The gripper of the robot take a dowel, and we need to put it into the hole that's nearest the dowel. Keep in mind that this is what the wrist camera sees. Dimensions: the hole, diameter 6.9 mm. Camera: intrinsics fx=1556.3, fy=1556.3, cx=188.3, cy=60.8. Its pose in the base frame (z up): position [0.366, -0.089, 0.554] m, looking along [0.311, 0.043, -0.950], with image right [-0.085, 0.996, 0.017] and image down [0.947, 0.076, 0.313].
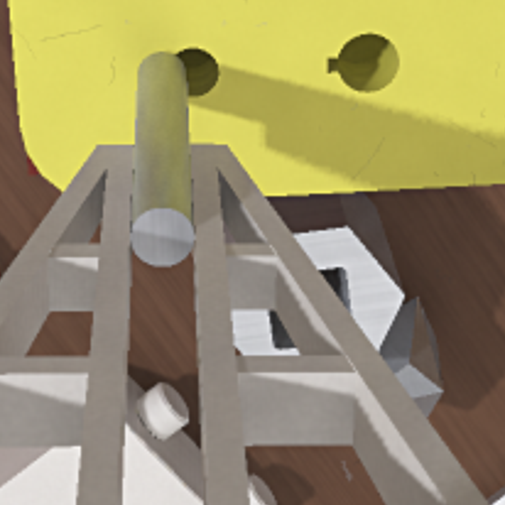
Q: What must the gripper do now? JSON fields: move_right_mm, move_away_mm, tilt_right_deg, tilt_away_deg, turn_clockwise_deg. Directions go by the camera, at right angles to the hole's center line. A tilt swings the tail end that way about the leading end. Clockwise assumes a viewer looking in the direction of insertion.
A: {"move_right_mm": 4.1, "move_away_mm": 0.0, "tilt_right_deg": 0, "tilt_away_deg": 0, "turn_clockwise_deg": 0}
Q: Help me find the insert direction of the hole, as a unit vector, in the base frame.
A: [0.00, 0.00, -1.00]
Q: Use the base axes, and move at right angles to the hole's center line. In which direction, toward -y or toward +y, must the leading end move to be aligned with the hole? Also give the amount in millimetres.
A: +y, 4.1 mm
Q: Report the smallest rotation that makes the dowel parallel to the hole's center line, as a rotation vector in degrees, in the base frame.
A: [0, 0, 0]
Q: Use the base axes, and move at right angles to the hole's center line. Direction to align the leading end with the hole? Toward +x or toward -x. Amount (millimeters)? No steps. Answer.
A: -x, 0.5 mm
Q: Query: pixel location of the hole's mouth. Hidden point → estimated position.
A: (192, 72)
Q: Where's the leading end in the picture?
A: (161, 75)
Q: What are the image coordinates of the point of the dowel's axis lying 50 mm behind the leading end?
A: (162, 234)
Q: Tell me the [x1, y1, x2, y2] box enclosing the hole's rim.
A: [166, 47, 218, 97]
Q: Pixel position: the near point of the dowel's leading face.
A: (161, 51)
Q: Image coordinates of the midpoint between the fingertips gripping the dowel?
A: (162, 163)
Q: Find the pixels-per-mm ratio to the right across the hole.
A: 7.6
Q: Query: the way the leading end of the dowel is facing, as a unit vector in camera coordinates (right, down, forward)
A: [-0.02, -0.31, 0.95]
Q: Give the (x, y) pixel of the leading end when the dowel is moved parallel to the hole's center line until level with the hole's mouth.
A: (161, 73)
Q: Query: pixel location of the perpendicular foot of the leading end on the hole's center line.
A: (193, 74)
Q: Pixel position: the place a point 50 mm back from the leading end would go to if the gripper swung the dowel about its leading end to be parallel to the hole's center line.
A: (162, 234)
